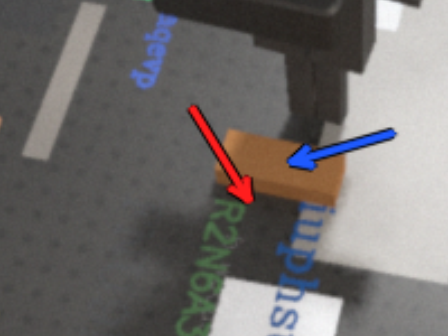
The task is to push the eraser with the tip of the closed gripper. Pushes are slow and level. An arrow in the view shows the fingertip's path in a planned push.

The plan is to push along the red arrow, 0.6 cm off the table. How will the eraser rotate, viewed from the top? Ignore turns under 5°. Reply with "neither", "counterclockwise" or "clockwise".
counterclockwise
